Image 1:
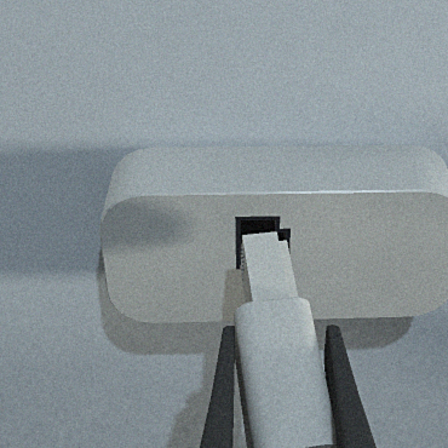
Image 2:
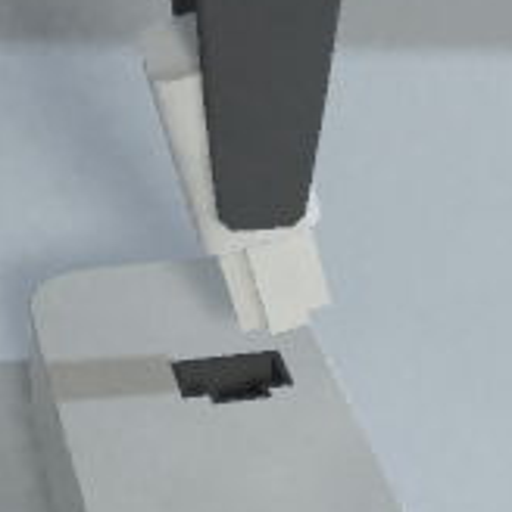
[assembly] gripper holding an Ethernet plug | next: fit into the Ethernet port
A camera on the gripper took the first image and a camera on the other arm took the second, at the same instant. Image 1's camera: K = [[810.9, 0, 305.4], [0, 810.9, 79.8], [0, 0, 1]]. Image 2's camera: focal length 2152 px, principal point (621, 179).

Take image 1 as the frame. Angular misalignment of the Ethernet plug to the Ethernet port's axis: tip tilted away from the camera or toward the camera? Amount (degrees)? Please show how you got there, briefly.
If it were straight, the Ethernet plug would be seen about 41° from end-on
It's seen about 57° from end-on
Its tail end leans 57 - 41 = 16° away from the camera, so its tip points toward the camera
Final answer: toward, 16°

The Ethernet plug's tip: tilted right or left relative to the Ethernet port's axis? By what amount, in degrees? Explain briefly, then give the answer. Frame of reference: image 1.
Tip at (258, 249)
30 mm back along its center line: (283, 399)
If it were straight, that would be at (259, 373)
The difference has a component of 23.8 px right
At about 6.04 px/mm, that's 23.8 / 6.04 = 3.9 mm
Its tail end leans asin(3.9 / 30) = 7° that way, so its tip points left
Final answer: left, 7°

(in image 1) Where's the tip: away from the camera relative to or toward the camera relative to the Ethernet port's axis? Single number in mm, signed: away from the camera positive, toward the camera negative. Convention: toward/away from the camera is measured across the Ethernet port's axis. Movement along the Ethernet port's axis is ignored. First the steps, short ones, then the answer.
Image 1: tip at (258, 249), Ethernet port at (257, 243)
Image 2: tip at (281, 304), Ethernet port at (231, 373)
Let g be the gap along the axis, d the offset away from image 1's camera, and s the offset to the right in image 1
s ≈ 0.0 mm
In image 1 it looks 1.3 mm out along the axis: 0.65 g + 0.76 d = 1.3
In image 2 it looks 8.8 mm out along the axis: 0.86 g - 0.11 d - 0.5 s = 8.8
Solving: g = 9.4 mm, d = -6.3 mm
Final answer: -6.3

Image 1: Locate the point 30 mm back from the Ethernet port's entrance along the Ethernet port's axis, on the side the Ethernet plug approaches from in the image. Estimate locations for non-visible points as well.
(259, 355)

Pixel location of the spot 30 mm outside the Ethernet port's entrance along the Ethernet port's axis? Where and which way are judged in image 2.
(233, 162)

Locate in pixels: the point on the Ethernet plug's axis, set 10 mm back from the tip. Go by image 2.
(264, 244)

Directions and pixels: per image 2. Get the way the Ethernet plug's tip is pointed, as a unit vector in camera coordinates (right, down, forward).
[0.12, 0.78, 0.62]

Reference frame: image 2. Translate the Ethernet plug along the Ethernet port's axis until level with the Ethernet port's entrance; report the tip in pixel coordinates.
(280, 368)

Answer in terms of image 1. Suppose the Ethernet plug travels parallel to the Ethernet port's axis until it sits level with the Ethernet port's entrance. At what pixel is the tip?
(257, 219)

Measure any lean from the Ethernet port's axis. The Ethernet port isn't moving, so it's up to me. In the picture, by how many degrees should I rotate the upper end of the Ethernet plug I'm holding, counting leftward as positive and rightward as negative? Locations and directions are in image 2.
-13°
